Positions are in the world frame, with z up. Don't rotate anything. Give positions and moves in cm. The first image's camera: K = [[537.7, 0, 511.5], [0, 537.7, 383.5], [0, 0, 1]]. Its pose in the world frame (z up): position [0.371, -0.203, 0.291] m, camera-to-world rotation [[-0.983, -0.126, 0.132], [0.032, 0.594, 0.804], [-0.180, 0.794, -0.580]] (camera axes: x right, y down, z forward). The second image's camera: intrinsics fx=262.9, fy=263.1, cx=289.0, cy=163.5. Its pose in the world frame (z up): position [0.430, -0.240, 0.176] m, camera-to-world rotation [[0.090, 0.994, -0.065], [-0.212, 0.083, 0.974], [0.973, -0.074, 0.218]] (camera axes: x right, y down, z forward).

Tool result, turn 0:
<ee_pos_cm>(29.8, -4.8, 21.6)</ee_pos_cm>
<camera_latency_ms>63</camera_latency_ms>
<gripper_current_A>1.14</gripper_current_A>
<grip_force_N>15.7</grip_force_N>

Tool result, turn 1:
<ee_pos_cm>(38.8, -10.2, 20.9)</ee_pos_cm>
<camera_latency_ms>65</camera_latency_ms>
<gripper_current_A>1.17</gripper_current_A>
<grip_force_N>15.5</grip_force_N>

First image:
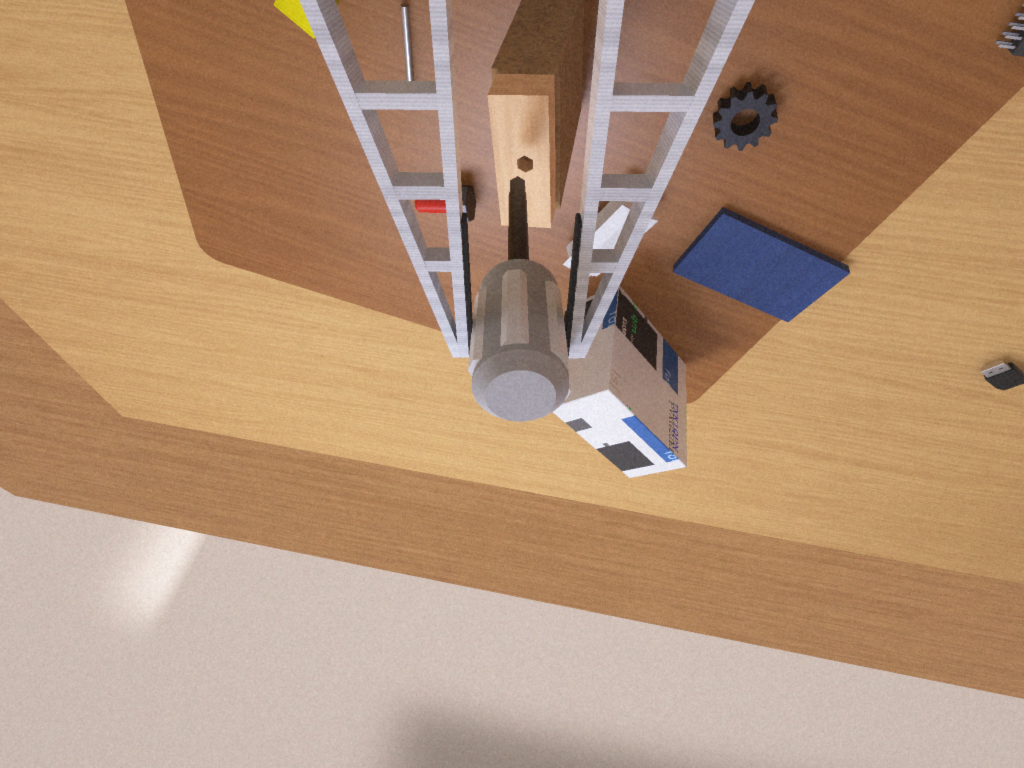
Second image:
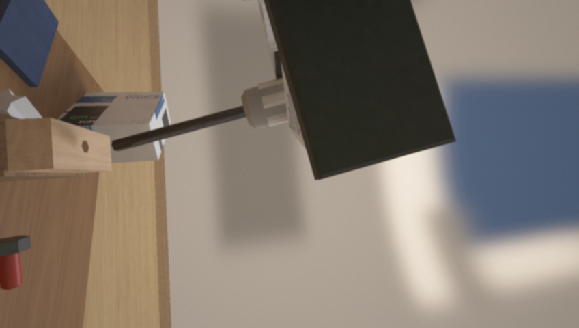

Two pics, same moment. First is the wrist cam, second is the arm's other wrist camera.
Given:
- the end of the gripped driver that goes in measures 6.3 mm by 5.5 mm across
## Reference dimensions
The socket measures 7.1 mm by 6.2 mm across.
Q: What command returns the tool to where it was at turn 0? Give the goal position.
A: (29.8, -4.8, 21.6)
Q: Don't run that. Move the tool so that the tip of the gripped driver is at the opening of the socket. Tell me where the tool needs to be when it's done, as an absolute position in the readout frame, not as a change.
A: (38.7, -10.2, 19.6)
